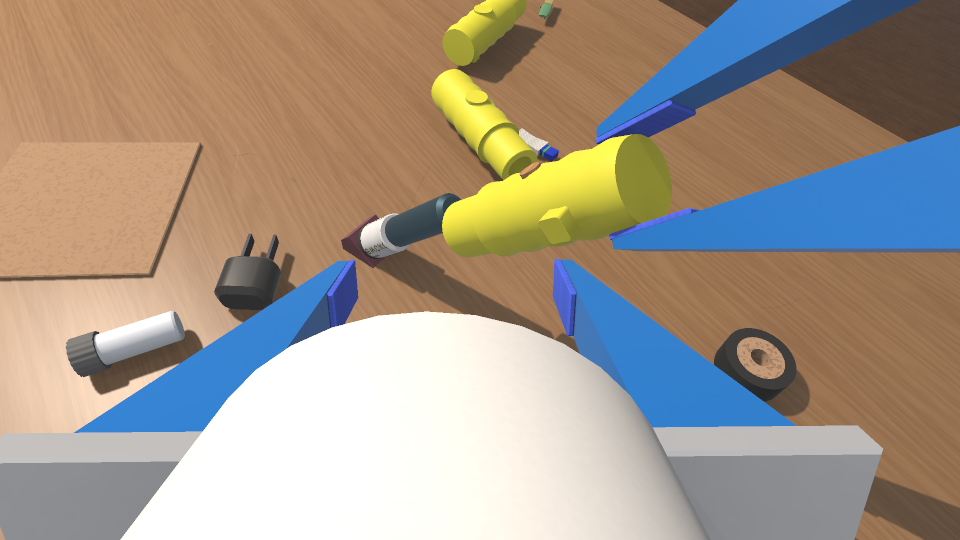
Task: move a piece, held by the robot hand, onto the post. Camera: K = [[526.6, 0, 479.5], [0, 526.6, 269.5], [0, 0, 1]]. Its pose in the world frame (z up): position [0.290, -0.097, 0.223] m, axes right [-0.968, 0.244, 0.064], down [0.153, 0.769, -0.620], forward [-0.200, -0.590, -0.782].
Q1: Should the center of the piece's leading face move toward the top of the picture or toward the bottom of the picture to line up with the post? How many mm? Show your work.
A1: Leading end at [465, 229], post at [453, 209]
Gap along the axis ≈ 0.5 mm
Pushed straight on, it lands at [465, 229]
Its miss has a component of 22.1 px toward the bottom of the picture
Scale that way ≈ 2.36 px/mm
Offset = 22.1 / 2.36 = 9.4 mm
Answer: 9.4 mm up
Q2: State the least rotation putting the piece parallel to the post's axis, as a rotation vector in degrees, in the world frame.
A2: [2, 1, 0]
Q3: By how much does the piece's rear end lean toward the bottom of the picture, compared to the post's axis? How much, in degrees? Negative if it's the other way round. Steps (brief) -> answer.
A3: Leading end at [465, 229]
50 mm back along its center line: [548, 206]
If it were straight, that would be at [547, 202]
The difference has a component of 4.2 px toward the bottom of the picture
At about 2.85 px/mm, that's 4.2 / 2.85 = 1.5 mm
Its rear end leans asin(1.5 / 50) = 2° that way, so its leading end points toward the top of the picture
Answer: 2
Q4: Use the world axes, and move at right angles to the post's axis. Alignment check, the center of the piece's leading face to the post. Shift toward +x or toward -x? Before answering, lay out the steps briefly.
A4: Move toward the bottom of the picture ≈ -9.4 mm, along [-0.20, 0.74, -0.64]
Move away from the viewer ≈ -2.1 mm, along [-0.88, -0.43, -0.22]
x: -9.4 × -0.2 + -2.1 × -0.88 = 3.7 mm
Answer: +x
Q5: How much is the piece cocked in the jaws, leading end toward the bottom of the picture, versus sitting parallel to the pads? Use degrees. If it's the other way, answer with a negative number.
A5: -6
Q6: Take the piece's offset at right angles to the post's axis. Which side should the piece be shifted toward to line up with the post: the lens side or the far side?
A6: the lens side
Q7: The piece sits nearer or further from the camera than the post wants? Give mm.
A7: Further, 2.1 mm.
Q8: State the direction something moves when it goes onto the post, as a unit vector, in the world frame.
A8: [0.44, -0.52, -0.74]
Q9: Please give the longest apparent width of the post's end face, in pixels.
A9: 27
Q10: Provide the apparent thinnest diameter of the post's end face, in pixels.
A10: 22
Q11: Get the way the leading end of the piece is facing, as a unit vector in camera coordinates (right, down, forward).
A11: [-0.60, 0.10, 0.79]
